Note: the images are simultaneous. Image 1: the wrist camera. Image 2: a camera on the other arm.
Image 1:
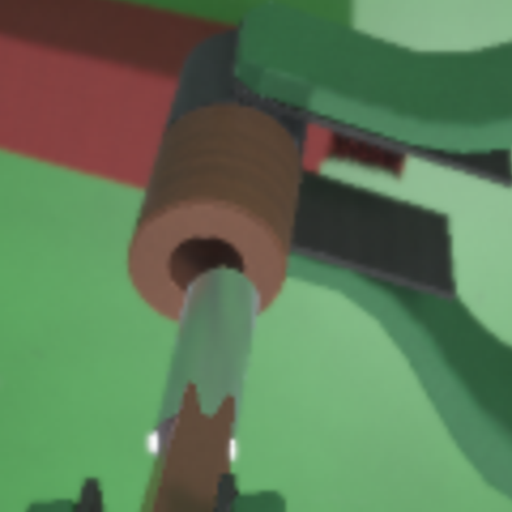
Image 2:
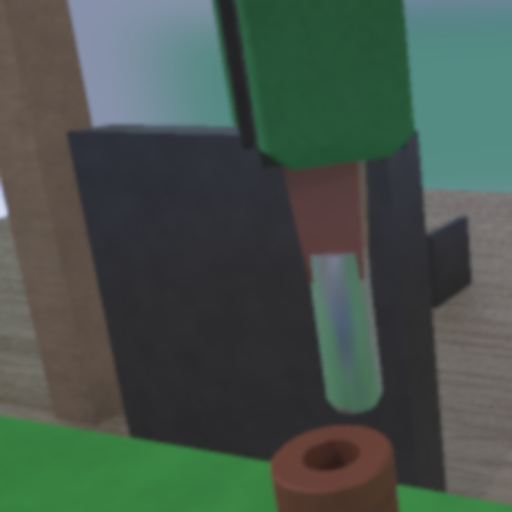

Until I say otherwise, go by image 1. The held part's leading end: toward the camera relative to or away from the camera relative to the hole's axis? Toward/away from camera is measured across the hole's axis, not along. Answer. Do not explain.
toward

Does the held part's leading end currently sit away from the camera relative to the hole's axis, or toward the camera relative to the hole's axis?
toward

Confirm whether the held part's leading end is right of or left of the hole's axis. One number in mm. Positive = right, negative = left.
1.8

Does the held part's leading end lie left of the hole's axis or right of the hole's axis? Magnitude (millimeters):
right, 1.8 mm
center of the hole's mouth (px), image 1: [206, 267]
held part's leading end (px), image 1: [224, 291]
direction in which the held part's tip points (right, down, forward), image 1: [-0.04, -0.43, 0.90]
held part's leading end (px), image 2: [356, 402]
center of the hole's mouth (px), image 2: [331, 454]
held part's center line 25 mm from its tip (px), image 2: [327, 179]
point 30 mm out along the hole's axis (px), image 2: [295, 199]
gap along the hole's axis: 7.2 mm
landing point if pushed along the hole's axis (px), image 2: [363, 458]
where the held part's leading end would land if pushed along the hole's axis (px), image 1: [234, 239]
